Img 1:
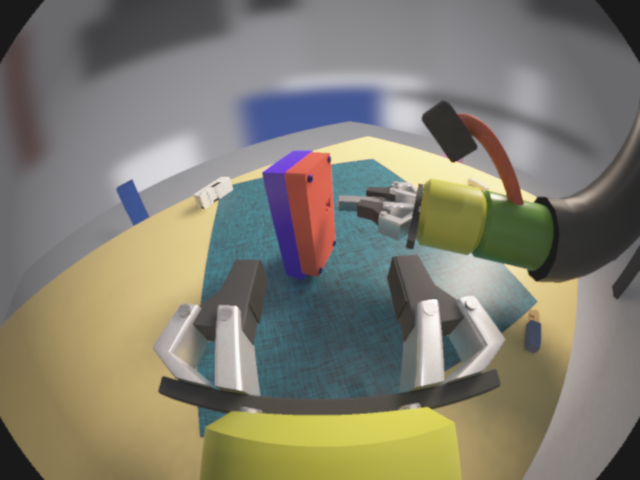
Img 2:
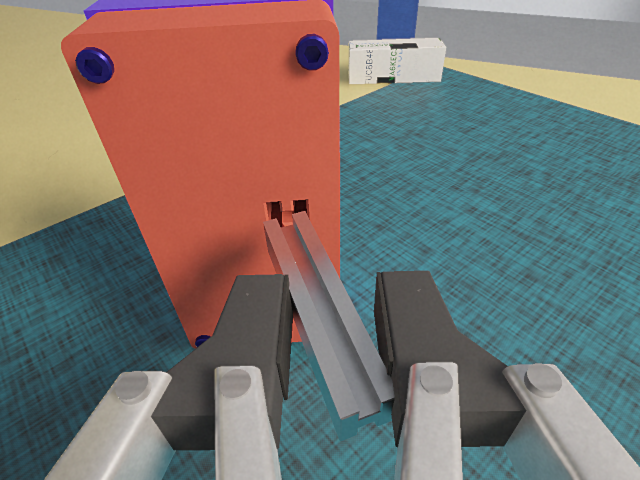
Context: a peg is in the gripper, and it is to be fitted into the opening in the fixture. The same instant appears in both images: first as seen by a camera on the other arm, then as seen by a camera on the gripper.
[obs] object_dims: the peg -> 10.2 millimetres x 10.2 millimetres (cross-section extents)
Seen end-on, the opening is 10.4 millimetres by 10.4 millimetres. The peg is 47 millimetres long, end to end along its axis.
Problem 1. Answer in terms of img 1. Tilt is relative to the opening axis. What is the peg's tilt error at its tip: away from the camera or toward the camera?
The tip is off by 16° toward the camera.

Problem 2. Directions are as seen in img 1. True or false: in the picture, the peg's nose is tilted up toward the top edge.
False

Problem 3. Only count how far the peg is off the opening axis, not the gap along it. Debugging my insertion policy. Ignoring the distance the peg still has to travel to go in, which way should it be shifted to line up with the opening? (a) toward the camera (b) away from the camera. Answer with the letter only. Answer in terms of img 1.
b

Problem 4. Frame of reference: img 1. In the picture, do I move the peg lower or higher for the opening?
Move it lower in the picture.

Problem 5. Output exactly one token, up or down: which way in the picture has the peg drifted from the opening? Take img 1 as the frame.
up
